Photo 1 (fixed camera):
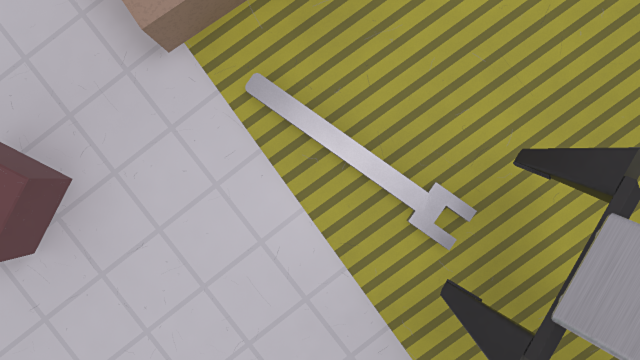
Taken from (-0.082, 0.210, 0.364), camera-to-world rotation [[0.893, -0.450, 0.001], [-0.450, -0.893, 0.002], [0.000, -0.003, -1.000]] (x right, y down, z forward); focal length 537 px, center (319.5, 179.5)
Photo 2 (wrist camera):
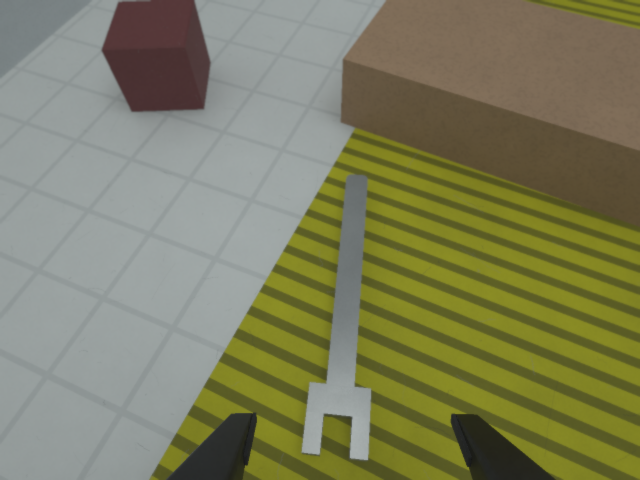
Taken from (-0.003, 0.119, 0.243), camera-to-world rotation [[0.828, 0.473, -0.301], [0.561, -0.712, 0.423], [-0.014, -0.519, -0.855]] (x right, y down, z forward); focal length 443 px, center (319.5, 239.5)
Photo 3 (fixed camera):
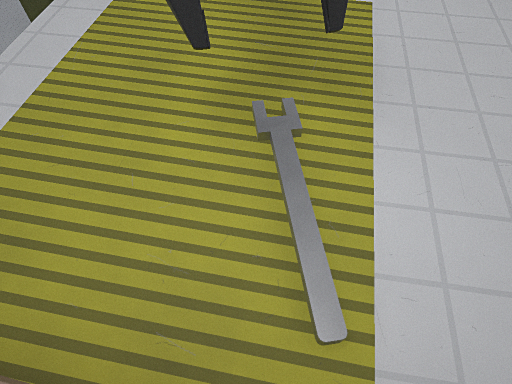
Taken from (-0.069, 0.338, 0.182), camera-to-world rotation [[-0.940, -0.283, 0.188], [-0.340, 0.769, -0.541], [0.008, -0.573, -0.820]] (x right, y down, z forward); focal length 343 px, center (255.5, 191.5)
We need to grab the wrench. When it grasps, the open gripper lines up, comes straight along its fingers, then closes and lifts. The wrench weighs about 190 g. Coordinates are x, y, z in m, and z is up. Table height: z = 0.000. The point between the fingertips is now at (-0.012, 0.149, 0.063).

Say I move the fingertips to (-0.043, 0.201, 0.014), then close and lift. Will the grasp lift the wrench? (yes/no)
no
